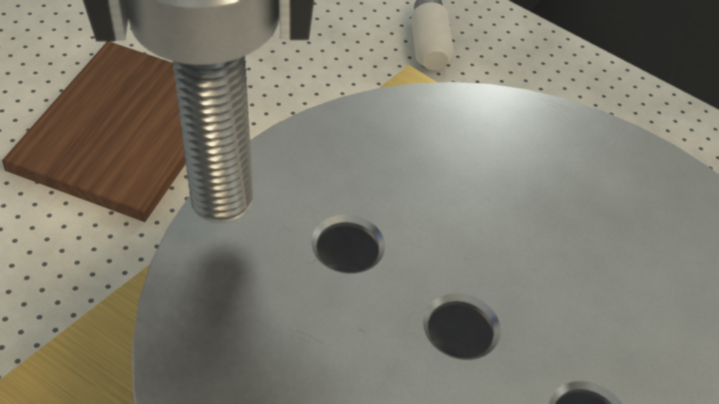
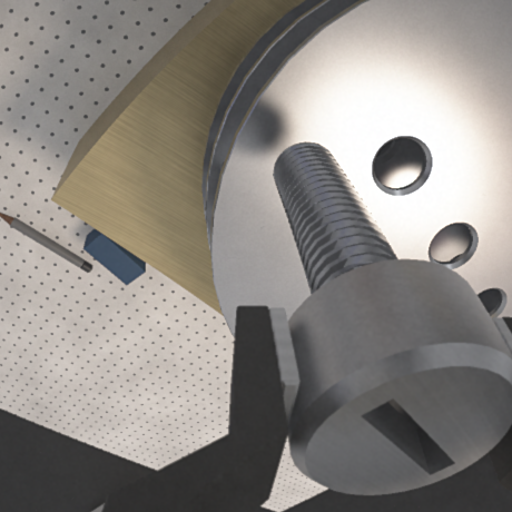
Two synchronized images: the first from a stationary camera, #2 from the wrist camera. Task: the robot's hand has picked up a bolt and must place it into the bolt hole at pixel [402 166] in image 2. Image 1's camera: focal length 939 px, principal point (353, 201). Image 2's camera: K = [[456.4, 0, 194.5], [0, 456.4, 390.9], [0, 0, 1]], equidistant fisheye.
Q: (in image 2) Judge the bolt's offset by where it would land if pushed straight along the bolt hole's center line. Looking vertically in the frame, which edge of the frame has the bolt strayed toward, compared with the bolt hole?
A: The top edge

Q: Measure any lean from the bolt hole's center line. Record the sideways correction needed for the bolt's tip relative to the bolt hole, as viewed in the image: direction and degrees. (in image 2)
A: Left, 2.6°

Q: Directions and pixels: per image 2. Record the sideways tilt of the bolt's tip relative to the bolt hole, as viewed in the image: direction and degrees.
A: Right, 2.6°

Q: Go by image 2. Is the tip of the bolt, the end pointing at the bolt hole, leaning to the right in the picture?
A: Yes

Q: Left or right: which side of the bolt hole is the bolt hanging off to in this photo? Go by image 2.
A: left
